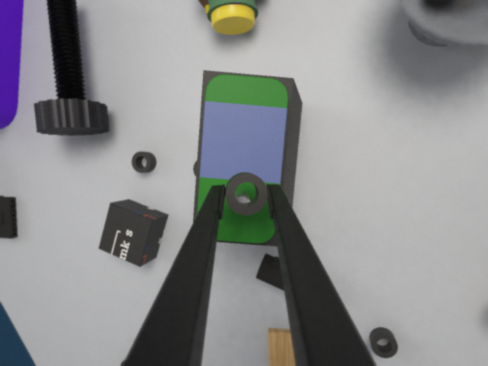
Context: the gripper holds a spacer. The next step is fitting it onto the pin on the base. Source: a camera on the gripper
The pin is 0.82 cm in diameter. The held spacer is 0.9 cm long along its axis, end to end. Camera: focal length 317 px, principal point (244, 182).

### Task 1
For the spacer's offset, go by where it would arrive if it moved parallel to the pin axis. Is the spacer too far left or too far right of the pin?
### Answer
right
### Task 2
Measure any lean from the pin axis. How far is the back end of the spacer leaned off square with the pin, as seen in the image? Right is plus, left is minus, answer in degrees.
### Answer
4°
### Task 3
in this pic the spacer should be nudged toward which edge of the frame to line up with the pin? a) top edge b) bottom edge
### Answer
b
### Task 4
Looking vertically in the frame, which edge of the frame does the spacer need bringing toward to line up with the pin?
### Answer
The bottom edge
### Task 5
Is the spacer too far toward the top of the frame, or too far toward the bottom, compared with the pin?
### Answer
Too far toward the top
